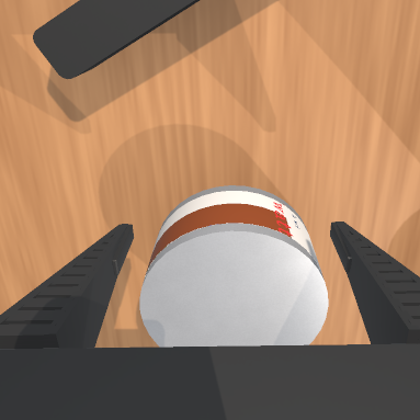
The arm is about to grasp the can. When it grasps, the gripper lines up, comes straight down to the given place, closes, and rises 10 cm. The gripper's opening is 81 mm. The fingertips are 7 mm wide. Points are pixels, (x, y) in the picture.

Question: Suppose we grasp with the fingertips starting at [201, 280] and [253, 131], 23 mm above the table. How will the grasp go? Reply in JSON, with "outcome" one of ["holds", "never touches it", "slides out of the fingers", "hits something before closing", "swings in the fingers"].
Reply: {"outcome": "hits something before closing"}
